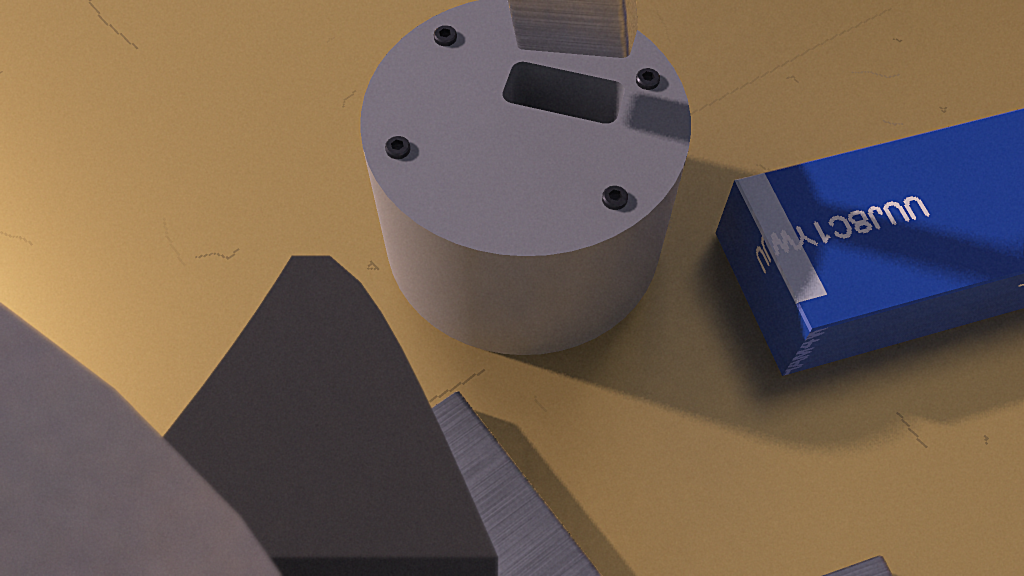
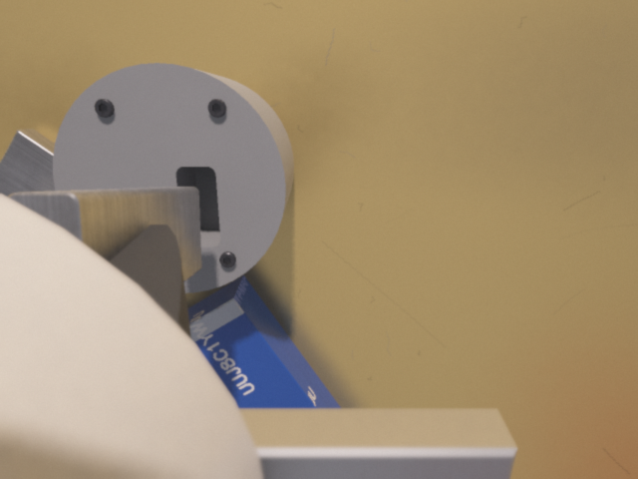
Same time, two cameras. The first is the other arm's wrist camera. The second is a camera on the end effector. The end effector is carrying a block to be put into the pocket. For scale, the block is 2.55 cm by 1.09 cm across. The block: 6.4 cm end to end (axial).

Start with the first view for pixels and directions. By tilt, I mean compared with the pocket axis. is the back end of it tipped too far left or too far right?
left
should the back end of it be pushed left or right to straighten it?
right
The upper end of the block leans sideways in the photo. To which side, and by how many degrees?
Left, 10°
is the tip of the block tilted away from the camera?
no
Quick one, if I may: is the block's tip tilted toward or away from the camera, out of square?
Toward
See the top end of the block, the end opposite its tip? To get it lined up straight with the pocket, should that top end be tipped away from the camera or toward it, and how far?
Toward the camera, 2 degrees.
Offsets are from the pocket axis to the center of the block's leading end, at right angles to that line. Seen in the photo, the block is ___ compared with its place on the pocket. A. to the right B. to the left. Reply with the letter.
A
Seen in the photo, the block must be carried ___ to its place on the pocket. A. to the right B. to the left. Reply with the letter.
B
